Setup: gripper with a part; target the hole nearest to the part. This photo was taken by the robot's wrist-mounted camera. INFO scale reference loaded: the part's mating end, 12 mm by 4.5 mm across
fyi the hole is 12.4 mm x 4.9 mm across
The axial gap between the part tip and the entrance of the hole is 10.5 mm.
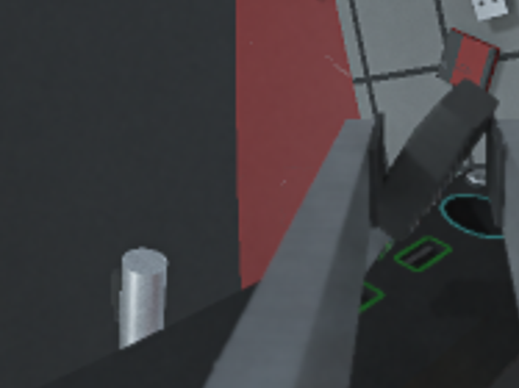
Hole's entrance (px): (349, 300)
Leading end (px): (368, 254)
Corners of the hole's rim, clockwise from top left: (318, 307), (359, 282), (379, 294), (339, 320)
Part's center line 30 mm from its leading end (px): (449, 133)
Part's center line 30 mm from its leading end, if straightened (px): (404, 104)
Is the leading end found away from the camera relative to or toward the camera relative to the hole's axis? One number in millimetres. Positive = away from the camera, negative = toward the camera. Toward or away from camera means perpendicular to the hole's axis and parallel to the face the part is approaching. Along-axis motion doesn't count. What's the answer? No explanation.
0.7
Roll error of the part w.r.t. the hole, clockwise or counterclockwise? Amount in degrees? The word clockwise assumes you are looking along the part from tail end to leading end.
Counterclockwise, 12 degrees
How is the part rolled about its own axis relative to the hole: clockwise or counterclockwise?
Counterclockwise
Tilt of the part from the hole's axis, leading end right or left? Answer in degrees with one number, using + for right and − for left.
-16
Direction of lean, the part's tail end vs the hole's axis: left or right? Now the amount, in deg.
Right, 16 degrees
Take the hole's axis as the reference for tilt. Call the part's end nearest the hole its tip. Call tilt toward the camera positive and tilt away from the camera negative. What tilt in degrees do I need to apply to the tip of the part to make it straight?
+9°
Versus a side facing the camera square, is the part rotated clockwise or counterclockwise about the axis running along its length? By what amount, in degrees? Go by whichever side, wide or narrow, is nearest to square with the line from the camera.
Clockwise, 5 degrees
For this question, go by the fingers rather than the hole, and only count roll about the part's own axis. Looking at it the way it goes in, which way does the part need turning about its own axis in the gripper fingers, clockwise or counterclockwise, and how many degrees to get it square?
25° counterclockwise
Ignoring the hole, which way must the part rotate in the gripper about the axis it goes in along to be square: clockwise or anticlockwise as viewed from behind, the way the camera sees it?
anticlockwise
